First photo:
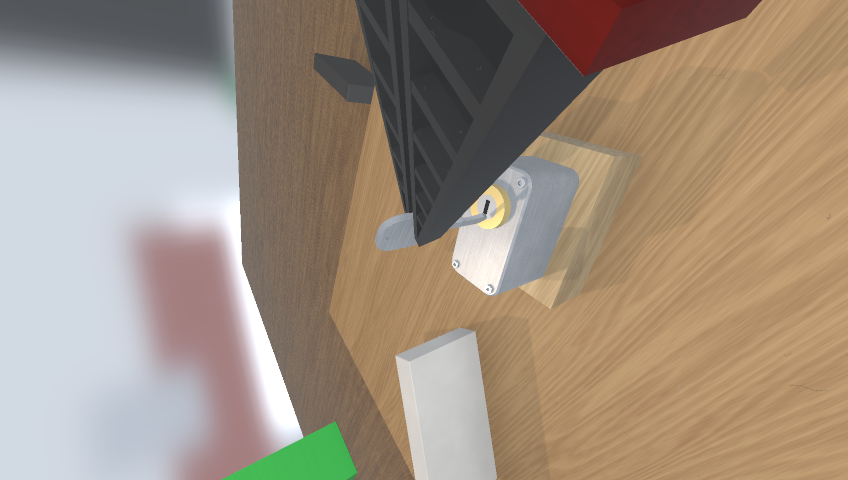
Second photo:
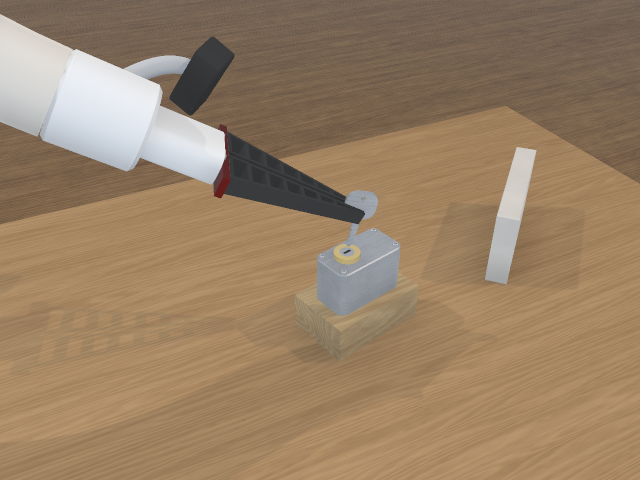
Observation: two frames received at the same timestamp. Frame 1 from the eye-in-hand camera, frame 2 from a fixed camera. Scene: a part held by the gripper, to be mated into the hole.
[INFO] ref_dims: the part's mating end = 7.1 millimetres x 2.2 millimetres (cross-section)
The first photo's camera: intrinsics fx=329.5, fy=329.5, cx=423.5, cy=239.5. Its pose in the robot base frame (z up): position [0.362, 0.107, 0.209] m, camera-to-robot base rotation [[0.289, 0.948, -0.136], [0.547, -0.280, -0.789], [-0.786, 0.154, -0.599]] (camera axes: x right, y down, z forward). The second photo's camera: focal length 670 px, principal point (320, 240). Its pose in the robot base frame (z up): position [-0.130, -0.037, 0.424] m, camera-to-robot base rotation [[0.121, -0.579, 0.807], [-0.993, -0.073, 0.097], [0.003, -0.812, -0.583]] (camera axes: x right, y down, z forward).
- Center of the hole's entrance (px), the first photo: (486, 207)
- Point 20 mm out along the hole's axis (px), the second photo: (347, 232)
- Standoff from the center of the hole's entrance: 3 mm
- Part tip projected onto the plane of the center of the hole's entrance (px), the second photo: (347, 248)
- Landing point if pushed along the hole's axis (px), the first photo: (489, 216)
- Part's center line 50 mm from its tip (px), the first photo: (393, 233)
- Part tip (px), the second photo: (347, 245)
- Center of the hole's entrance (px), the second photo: (347, 251)
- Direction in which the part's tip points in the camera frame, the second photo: [-0.21, 0.76, 0.62]
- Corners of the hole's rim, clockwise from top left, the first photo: (486, 199), (490, 201), (486, 214), (482, 212)
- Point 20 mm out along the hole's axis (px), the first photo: (458, 210)

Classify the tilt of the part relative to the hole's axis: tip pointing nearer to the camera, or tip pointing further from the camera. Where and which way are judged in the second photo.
Further

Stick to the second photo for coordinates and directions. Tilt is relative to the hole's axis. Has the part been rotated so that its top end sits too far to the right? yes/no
yes

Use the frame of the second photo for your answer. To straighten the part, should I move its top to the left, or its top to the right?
Top to the left

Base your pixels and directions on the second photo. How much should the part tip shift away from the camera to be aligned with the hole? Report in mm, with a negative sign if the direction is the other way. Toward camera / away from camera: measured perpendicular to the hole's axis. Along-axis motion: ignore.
-5

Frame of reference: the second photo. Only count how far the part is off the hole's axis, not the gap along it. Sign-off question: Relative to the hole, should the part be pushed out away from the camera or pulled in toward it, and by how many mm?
In toward the camera, 5 mm

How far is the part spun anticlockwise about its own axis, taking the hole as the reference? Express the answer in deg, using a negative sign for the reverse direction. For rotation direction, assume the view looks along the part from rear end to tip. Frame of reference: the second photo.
-32
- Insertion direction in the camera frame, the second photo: [0.00, 0.81, 0.58]
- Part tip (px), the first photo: (485, 216)
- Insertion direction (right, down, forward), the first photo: [0.79, -0.15, 0.60]
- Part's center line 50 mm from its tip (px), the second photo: (362, 199)
